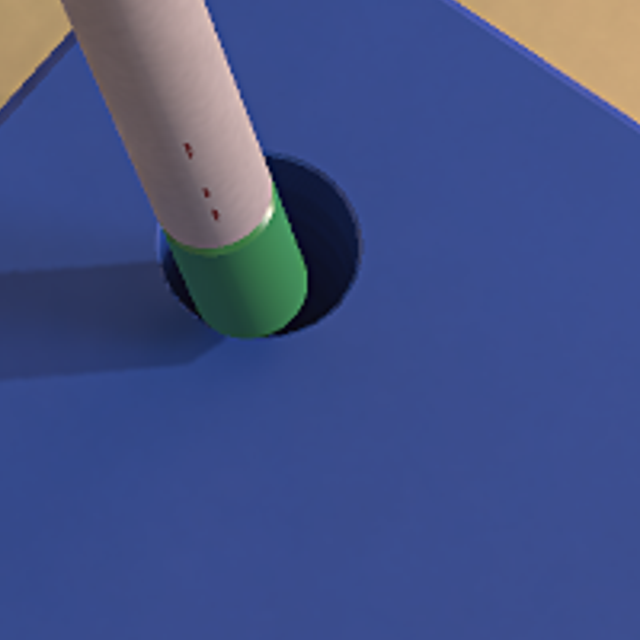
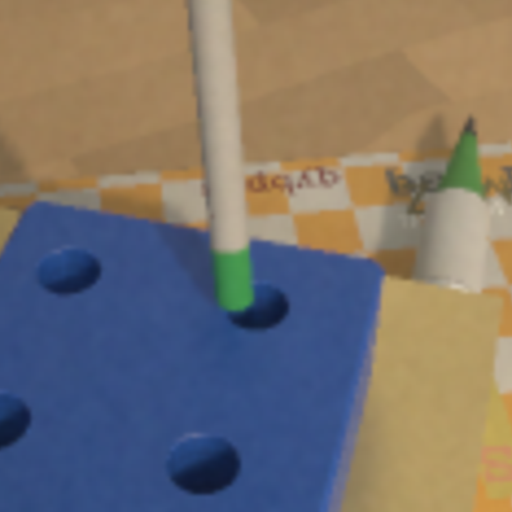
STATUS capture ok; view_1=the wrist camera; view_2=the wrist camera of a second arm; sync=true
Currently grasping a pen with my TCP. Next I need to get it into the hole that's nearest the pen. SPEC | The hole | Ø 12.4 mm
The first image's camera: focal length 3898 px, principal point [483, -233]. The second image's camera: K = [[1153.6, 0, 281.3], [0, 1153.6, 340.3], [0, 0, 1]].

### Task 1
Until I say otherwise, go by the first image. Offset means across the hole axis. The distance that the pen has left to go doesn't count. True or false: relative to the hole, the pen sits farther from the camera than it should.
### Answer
False
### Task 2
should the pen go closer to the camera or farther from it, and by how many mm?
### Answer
farther from the camera, 4 mm
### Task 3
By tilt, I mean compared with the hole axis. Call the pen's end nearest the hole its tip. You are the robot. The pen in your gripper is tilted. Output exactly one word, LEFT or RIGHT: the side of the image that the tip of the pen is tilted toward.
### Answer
RIGHT
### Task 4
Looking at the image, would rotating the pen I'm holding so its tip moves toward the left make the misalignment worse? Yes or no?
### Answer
No
